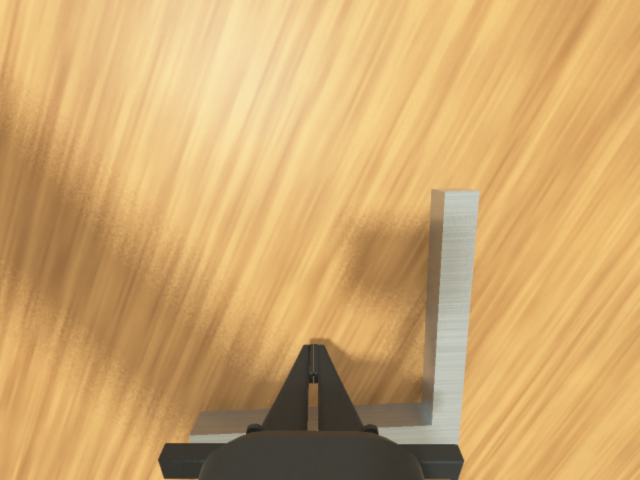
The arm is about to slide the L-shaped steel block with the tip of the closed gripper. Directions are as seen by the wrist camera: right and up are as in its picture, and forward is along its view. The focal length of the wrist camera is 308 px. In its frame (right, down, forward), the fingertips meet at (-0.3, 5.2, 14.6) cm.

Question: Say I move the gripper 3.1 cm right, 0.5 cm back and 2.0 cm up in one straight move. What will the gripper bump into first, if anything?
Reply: Nothing
